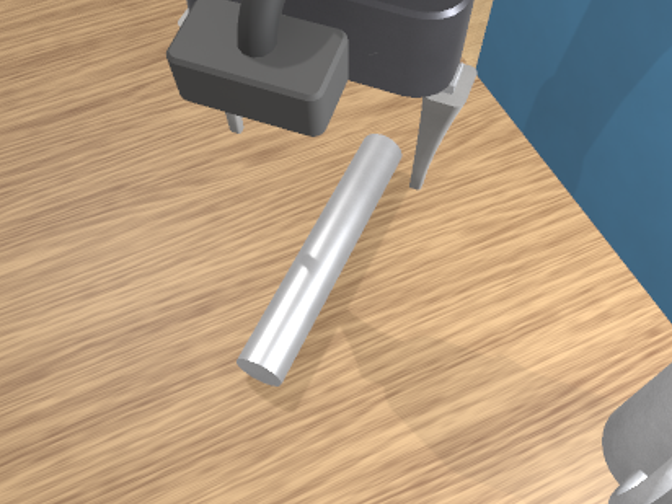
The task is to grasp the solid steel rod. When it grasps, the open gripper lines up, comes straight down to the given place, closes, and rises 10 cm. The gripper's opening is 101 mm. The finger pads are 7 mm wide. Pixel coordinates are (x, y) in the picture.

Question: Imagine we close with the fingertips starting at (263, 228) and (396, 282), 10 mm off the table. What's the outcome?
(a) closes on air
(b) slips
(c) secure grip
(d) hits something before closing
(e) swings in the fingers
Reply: c
